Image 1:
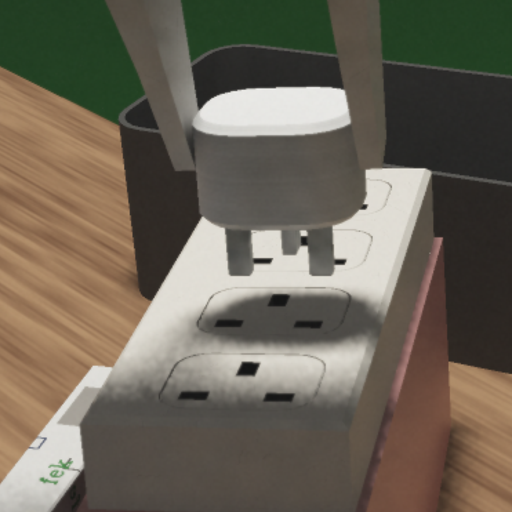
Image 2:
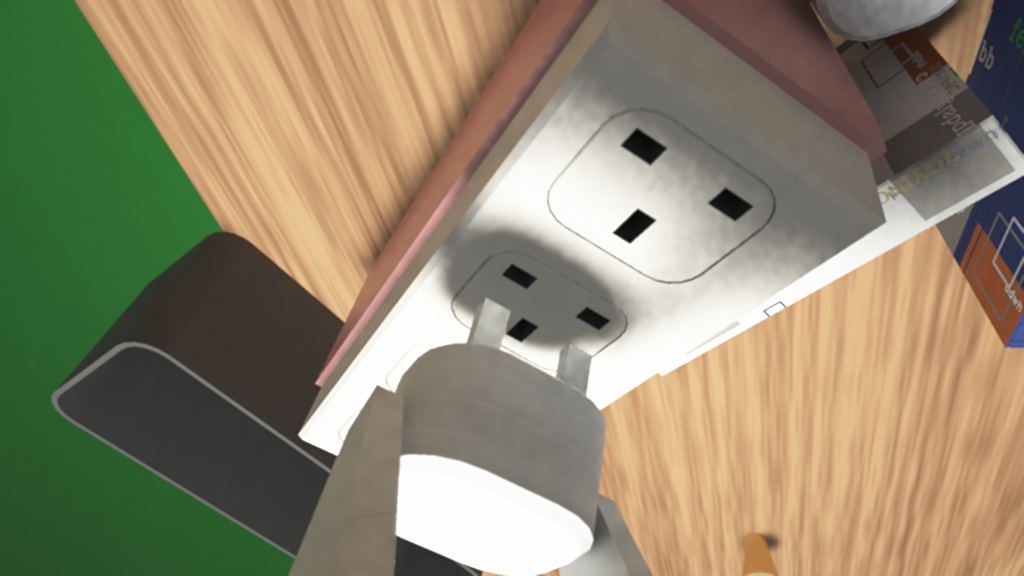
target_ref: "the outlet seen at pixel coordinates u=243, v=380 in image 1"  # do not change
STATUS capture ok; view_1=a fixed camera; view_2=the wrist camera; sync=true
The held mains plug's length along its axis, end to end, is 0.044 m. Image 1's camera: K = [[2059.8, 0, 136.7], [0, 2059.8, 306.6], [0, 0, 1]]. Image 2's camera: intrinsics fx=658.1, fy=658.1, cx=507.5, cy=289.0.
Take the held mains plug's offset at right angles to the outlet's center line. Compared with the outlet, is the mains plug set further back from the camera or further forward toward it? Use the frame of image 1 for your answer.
Further back

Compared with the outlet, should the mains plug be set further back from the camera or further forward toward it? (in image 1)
Further forward

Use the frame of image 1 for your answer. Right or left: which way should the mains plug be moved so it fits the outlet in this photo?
left
